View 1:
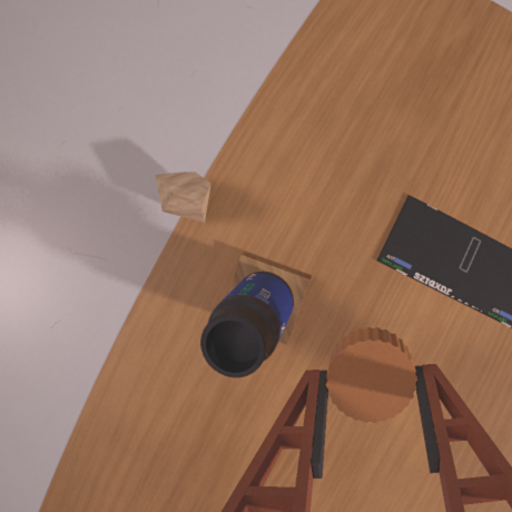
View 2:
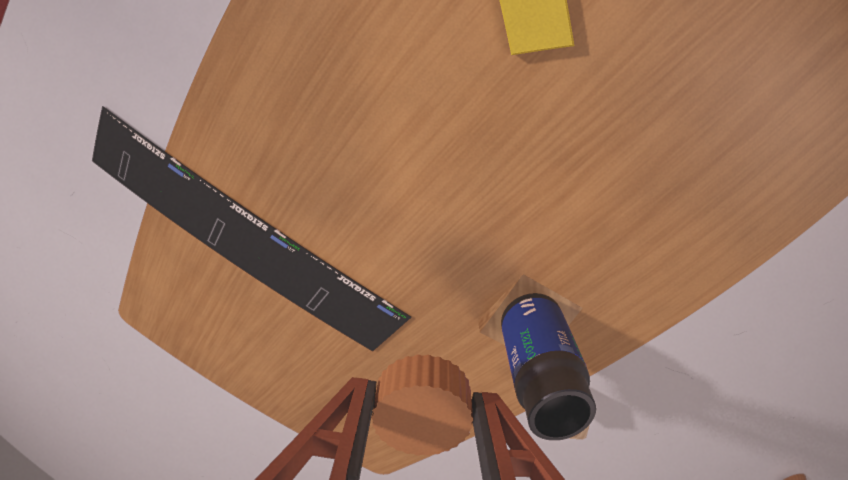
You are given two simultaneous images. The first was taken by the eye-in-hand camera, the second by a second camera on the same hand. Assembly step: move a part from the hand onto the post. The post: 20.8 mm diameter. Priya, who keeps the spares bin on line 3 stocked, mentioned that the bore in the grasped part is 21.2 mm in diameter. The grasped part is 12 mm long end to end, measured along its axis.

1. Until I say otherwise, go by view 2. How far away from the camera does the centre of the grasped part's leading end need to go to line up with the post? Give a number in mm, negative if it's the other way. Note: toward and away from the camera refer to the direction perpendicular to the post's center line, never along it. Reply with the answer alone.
+20.0
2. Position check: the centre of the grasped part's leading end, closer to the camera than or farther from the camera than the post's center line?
closer
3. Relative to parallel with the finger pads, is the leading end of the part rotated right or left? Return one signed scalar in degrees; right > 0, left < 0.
0
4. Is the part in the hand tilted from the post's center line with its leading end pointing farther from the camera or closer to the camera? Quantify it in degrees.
1 degree closer
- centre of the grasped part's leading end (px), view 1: (370, 367)
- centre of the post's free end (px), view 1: (232, 347)
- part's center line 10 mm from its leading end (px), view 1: (371, 379)
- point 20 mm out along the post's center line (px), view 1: (215, 372)
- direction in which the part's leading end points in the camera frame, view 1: [0.00, -0.13, 0.99]
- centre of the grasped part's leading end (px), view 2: (423, 391)
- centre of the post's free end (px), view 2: (562, 417)
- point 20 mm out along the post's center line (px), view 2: (577, 467)
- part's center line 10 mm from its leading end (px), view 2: (422, 417)
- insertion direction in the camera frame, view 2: [0.02, -0.37, 0.93]
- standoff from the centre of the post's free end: 1.8 mm
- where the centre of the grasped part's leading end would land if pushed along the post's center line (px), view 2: (423, 387)
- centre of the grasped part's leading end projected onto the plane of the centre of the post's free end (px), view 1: (370, 364)
